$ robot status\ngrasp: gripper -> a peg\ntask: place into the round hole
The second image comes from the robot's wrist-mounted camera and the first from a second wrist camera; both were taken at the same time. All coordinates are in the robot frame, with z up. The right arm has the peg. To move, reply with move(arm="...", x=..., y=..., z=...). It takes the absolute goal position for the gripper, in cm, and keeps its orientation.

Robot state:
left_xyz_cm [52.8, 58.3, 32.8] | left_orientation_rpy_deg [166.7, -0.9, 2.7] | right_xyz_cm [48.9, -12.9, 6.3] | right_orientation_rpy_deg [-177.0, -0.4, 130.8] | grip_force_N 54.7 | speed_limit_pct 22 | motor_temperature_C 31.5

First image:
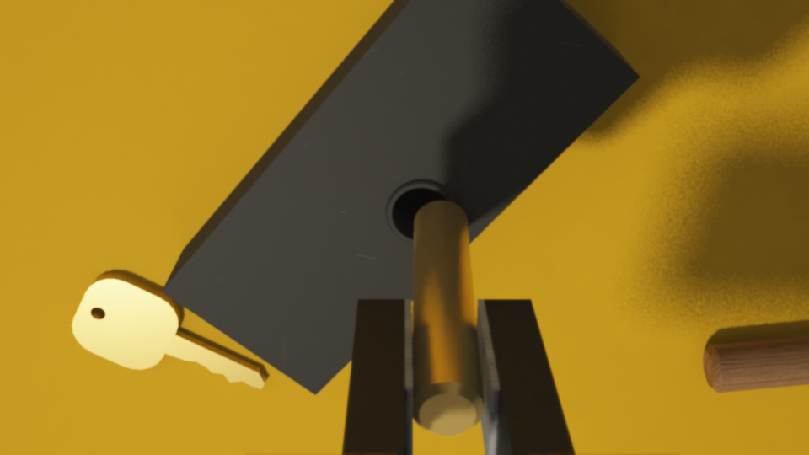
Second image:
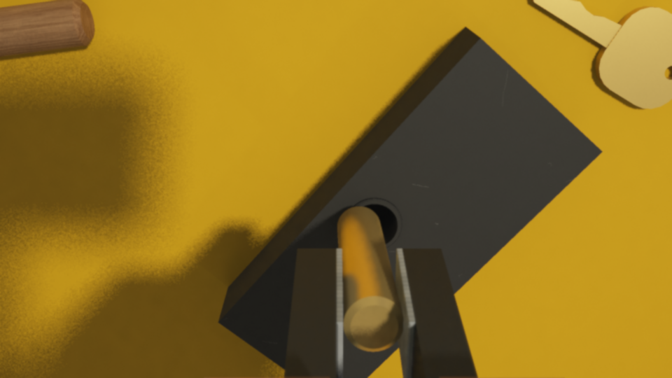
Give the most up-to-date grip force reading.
54.7 N

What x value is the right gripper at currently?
48.9 cm

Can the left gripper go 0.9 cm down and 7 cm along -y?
move(arm="left", x=52.8, y=51.3, z=31.9)
